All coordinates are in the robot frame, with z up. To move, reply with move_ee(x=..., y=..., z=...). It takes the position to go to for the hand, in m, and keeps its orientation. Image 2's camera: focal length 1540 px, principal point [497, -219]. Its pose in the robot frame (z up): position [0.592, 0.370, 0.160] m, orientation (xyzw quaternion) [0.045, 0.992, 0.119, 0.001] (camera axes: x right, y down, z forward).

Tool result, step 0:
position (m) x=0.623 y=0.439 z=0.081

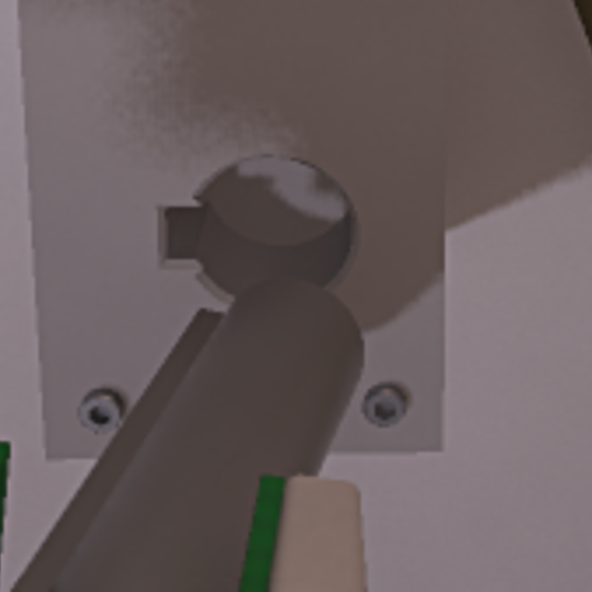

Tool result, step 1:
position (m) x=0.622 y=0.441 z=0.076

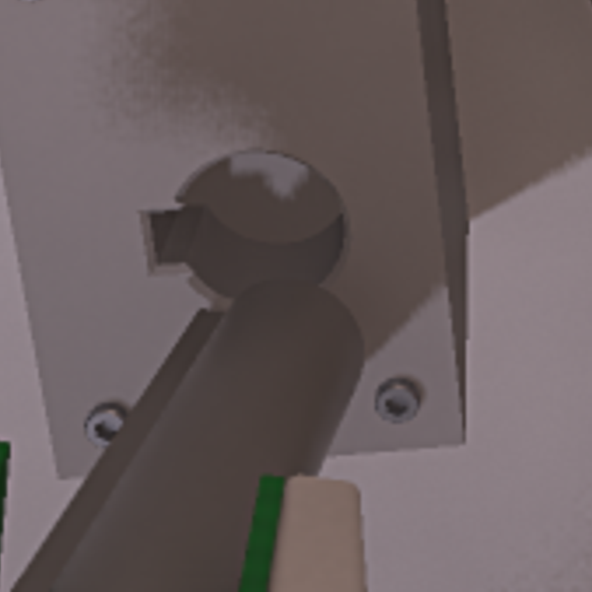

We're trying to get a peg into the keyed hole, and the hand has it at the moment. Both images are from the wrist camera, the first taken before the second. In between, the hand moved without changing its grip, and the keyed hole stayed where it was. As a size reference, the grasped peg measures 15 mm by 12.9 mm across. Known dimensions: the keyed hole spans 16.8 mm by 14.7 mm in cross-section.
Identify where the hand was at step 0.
x=0.623 y=0.439 z=0.081

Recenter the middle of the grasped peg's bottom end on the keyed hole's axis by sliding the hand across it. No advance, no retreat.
move_ee(x=0.624, y=0.432, z=0.076)
